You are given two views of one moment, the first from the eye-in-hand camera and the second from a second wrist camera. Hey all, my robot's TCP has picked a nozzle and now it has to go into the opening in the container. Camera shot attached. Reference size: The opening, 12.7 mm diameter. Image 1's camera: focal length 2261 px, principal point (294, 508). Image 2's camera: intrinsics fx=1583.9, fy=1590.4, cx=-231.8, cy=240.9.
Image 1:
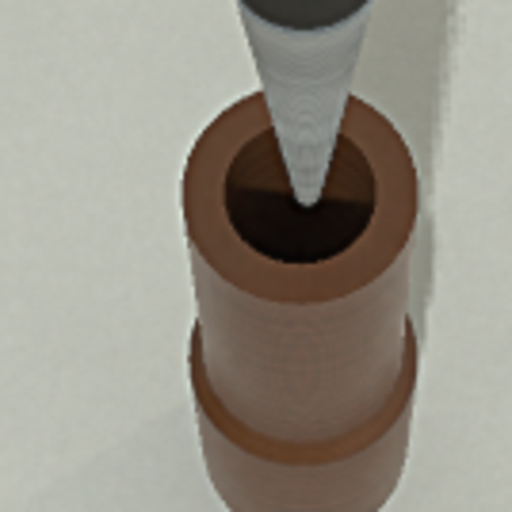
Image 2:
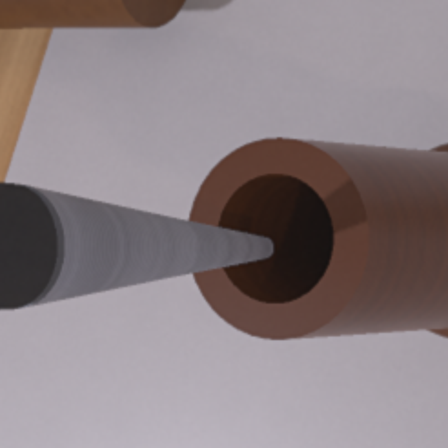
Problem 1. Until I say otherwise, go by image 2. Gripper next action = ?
It's lined up and straight, so guide it straight in.
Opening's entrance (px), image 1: (300, 192)
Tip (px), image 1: (307, 192)
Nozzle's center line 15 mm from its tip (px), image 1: (306, 113)
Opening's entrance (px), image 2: (273, 238)
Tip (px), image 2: (264, 247)
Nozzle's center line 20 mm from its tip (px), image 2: (142, 247)
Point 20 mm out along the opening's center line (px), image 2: (153, 237)
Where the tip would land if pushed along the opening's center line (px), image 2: (272, 247)
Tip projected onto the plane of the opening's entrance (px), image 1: (307, 199)
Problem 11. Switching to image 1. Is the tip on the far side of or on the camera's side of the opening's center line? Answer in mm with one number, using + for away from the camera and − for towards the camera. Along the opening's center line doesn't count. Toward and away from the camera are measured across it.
-1
